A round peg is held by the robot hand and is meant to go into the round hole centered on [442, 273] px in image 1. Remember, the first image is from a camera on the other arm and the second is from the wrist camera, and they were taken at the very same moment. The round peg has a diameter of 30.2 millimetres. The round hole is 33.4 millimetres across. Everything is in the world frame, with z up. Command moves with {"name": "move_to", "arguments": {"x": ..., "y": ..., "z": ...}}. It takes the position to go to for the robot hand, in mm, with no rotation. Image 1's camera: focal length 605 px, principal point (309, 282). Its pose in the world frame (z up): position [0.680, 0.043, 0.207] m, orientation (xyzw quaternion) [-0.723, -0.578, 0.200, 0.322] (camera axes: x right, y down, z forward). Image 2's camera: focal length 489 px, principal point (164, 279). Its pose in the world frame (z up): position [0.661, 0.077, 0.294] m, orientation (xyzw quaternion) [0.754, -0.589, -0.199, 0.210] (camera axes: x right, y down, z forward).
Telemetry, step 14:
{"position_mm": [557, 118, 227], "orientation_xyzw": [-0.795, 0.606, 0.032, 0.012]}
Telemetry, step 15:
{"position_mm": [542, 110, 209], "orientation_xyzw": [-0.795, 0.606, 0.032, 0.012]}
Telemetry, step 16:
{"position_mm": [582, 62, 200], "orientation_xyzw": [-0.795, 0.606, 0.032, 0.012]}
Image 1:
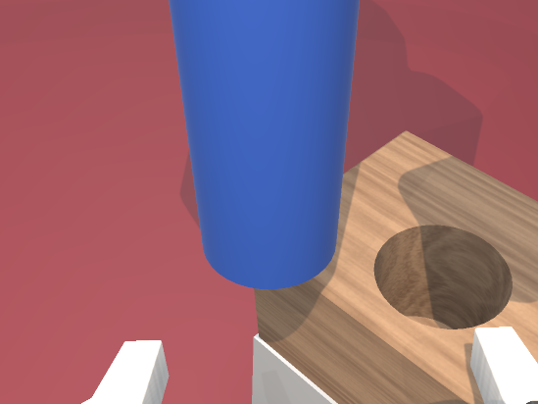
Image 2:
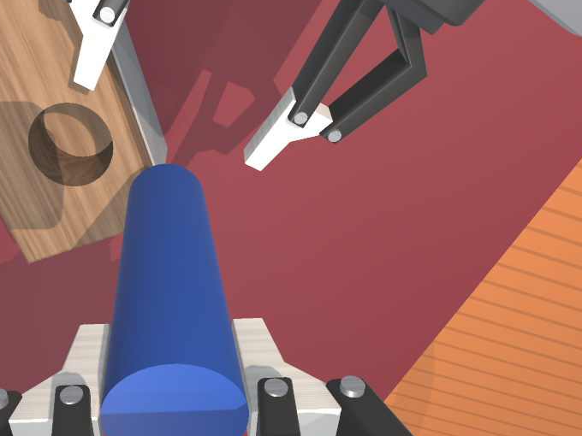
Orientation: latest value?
[-0.795, 0.606, 0.032, 0.012]
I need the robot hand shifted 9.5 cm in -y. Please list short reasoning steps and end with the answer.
Now at [582, 62, 200]
Move by [0, -95, 0]
x: 582 + 0 = 582
y: 62 - 95 = -33
z: 200 + 0 = 200
Answer: {"name": "move_to", "arguments": {"x": 582, "y": -33, "z": 200}}
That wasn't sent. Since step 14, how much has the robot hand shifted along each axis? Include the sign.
[25, -56, -27]
